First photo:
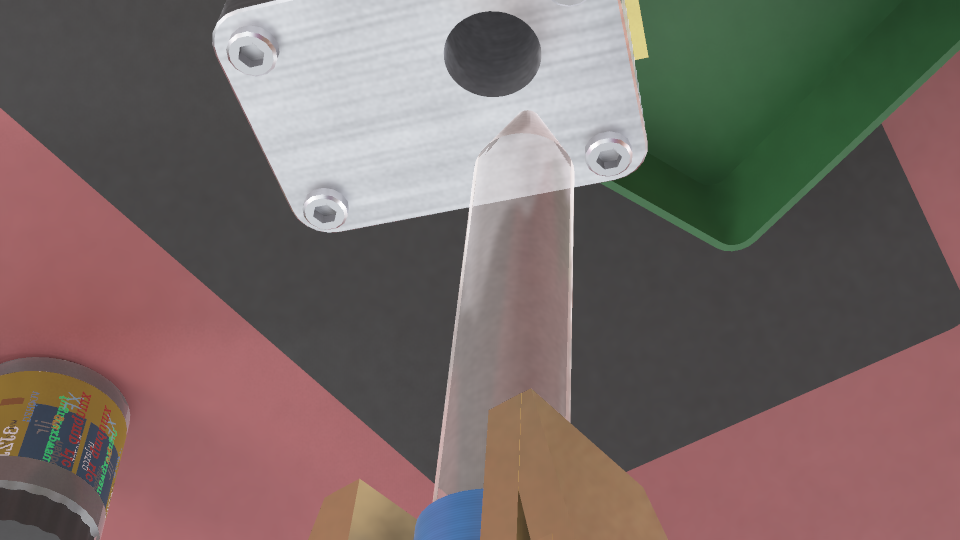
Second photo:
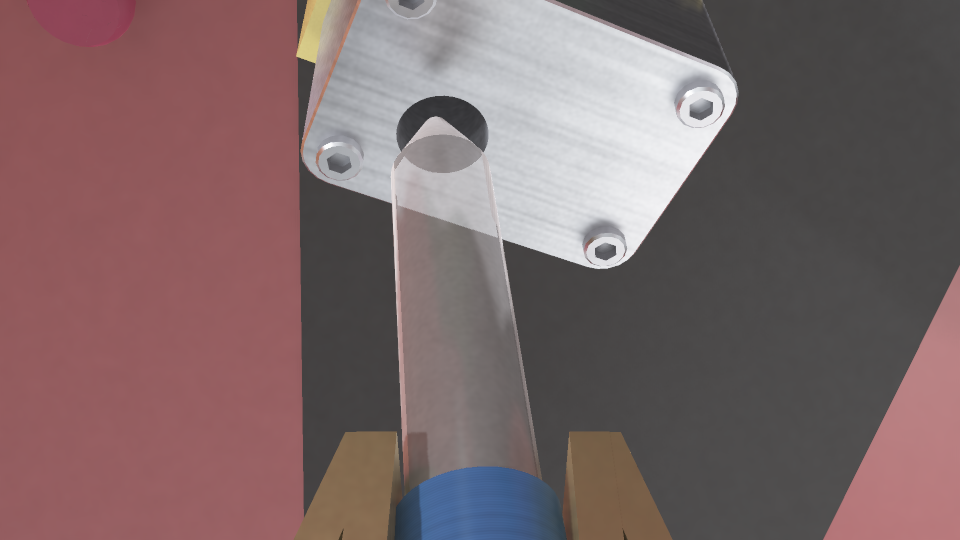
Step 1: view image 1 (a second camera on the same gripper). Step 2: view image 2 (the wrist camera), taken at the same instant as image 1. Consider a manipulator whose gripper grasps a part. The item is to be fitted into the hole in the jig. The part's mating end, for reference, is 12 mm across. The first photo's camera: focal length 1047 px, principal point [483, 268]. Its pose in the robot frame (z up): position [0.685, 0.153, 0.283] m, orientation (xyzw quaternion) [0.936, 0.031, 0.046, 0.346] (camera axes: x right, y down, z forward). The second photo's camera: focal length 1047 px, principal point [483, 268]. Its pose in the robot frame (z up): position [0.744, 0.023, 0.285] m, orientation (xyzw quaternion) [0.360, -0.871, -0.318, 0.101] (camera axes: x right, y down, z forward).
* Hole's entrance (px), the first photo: [492, 55]
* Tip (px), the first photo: [527, 119]
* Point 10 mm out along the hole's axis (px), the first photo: [490, 98]
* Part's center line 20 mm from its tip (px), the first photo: [520, 225]
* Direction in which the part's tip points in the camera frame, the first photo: [0.07, -0.70, 0.71]
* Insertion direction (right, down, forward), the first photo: [0.03, -0.67, 0.74]
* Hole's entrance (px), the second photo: [442, 135]
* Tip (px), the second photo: [435, 126]
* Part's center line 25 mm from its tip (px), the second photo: [448, 252]
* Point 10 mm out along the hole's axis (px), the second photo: [442, 178]
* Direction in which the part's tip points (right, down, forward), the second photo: [-0.09, -0.65, 0.75]
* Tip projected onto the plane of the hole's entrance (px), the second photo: [435, 94]
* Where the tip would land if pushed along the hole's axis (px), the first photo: [527, 86]

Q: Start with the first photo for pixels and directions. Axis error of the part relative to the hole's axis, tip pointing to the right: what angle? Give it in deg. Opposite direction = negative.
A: +2.7

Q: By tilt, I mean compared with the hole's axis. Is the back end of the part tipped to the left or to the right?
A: left

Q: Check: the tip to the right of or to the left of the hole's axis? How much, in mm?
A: Right, 5 mm

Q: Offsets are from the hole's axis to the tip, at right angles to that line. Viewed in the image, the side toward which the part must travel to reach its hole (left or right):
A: Left

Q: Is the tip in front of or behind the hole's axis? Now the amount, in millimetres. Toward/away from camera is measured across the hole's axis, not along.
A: Behind, 5 mm

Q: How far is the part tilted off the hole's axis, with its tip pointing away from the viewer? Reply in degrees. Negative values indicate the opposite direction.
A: -2.1

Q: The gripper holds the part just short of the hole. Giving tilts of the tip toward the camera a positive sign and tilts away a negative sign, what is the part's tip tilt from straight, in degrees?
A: +2.1°
